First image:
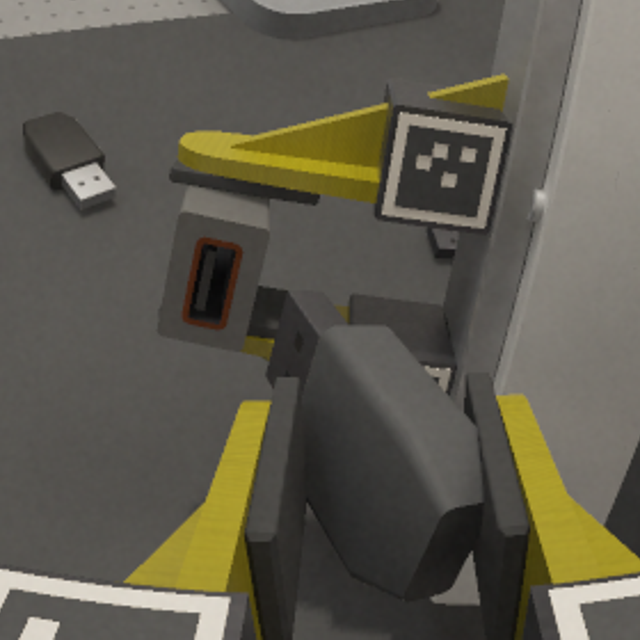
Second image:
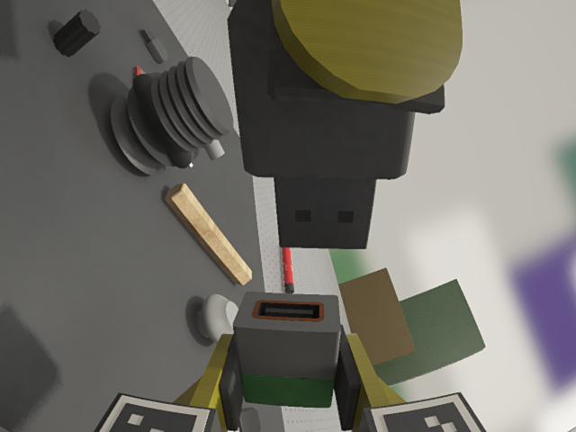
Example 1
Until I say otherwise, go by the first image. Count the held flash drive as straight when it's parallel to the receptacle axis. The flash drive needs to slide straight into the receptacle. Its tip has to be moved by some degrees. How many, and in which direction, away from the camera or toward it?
4 degrees, away from the camera.

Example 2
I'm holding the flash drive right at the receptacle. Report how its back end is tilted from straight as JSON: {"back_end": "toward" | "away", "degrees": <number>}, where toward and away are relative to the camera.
{"back_end": "away", "degrees": 4}

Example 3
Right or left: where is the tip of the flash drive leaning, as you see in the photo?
left

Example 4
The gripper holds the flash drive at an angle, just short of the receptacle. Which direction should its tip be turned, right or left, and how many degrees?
Right, 19 degrees

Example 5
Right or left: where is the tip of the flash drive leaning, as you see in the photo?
left

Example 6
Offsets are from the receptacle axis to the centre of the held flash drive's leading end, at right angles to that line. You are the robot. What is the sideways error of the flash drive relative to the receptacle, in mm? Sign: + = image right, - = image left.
+10.5 mm

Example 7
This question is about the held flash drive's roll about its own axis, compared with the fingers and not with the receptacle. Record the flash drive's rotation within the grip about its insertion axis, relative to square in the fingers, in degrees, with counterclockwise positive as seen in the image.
-19°

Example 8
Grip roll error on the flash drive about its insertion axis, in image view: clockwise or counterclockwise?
clockwise

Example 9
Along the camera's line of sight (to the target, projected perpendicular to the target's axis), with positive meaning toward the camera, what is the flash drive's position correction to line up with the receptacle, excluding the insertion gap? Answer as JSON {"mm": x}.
{"mm": -4.3}

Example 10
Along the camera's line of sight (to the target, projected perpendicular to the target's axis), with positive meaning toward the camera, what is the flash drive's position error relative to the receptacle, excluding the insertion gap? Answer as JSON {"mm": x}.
{"mm": 4.3}
